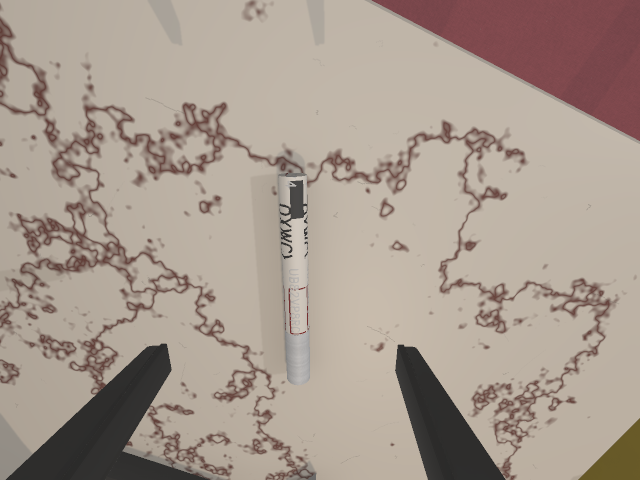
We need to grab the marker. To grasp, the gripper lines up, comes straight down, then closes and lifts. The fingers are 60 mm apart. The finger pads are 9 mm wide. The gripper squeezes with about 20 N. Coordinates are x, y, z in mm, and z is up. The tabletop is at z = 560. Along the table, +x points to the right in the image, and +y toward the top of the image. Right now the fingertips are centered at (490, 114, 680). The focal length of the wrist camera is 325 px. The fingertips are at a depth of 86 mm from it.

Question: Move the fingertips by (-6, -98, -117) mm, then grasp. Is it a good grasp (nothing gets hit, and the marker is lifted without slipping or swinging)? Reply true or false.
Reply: true

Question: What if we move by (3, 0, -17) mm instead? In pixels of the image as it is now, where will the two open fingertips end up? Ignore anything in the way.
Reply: (203, 319) and (393, 320)

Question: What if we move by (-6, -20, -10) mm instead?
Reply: (173, 386) and (364, 386)
